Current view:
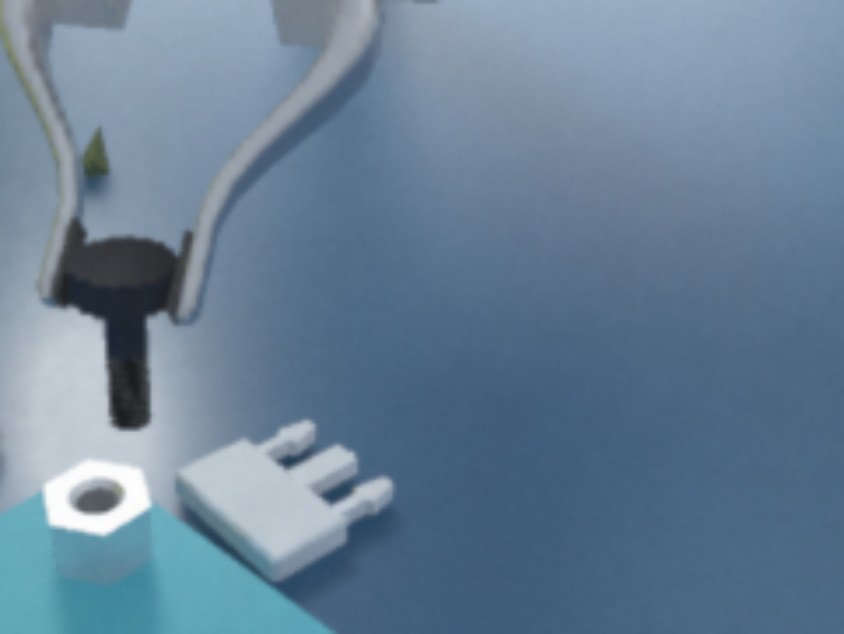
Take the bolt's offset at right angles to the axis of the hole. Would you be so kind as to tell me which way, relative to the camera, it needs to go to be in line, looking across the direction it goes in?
Away from the camera
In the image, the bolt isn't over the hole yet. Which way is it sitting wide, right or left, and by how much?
Right, 7.7 mm
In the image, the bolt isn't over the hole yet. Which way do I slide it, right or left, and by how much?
Left, 7.7 mm
